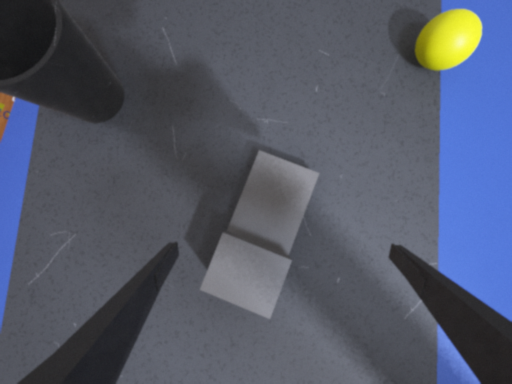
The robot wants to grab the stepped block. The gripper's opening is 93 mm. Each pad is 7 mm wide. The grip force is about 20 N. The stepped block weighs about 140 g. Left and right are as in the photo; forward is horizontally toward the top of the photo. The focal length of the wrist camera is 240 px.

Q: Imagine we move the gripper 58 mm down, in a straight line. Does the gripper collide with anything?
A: No.

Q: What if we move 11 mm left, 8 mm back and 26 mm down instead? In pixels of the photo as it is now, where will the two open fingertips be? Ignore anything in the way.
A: (175, 256) and (345, 258)
